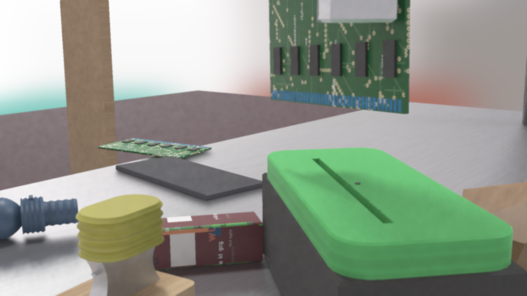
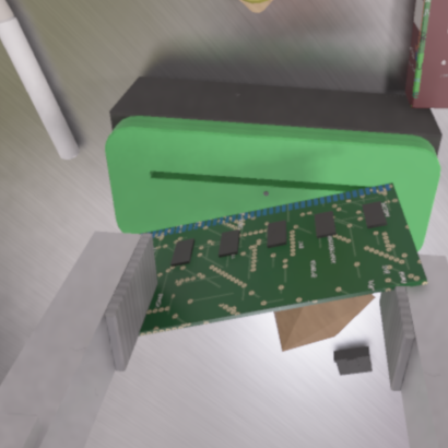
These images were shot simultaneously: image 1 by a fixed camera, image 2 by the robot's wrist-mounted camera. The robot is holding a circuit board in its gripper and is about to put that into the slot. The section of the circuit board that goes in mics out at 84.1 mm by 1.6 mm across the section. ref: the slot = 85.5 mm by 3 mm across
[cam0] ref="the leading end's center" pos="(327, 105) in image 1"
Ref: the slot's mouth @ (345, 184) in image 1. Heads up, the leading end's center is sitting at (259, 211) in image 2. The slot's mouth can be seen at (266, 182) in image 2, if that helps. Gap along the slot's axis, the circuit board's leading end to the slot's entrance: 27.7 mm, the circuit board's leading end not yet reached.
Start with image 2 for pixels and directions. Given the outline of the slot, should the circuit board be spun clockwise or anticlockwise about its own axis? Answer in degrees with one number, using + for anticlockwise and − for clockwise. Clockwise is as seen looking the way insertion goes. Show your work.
Across its leading end, its midline runs from (138, 235) to (386, 185)
Matched to the slot, that would run from (129, 206) to (386, 215)
So it's rolled about 16° anticlockwise
Answer: -16

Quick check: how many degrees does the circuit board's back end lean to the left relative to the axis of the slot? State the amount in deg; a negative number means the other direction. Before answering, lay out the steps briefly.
Leading end at (259, 211)
30 mm back along its center line: (255, 276)
If it were straight, that would be at (248, 276)
The difference has a component of 7.2 px to the right
At about 3.81 px/mm, that's 7.2 / 3.81 = 1.9 mm
Its back end leans asin(1.9 / 30) = 4° that way, so its leading end points to the left
Answer: -4

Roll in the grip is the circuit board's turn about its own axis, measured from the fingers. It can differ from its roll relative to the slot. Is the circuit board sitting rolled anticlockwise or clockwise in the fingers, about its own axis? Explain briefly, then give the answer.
Across its leading end, its midline runs from (138, 235) to (386, 185)
Square in the fingers, that would run from (129, 206) to (386, 215)
So it's rolled about 16° anticlockwise
Answer: Anticlockwise

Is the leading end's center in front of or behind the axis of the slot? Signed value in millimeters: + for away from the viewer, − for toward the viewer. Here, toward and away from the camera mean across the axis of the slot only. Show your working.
Image 2: leading end at (259, 211), slot at (266, 182)
Image 1: leading end at (327, 105), slot at (345, 184)
Let g be the gap along the axis, d the offset away from image 2's camera, and s the offset to the right in image 2
s ≈ -0.8 mm
In image 2 it looks 9.1 mm out along the axis: 0.53 g + 0.85 d = 9.1
In image 1 it looks 26.3 mm out along the axis: 0.97 g + 0.05 d + 0.25 s = 26.3
Solving: g = 27.7 mm, d = -6.5 mm
Answer: -6.5

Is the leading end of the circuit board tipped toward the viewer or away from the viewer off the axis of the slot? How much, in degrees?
1° away
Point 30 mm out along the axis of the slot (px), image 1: (347, 98)
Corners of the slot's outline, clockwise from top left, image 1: (312, 158), (319, 158), (393, 221), (382, 222)
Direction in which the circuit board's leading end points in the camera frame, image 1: [0.02, 0.99, 0.14]
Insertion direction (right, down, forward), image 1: [0.00, 0.98, 0.20]
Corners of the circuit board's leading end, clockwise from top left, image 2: (137, 233), (386, 183), (387, 187), (139, 237)
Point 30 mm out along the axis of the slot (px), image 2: (258, 232)
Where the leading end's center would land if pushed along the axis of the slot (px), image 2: (267, 166)
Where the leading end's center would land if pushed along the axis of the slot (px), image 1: (326, 185)
